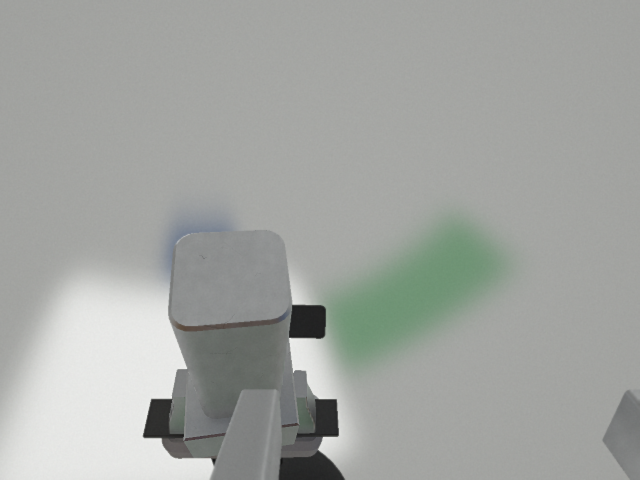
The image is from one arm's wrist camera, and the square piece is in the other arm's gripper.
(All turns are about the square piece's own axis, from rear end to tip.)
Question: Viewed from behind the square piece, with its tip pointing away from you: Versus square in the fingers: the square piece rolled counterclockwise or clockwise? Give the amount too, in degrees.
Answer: clockwise, 7°

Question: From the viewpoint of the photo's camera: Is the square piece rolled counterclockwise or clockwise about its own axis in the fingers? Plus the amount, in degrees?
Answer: counterclockwise, 7°

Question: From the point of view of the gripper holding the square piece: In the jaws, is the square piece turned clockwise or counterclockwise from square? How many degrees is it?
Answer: clockwise, 7°
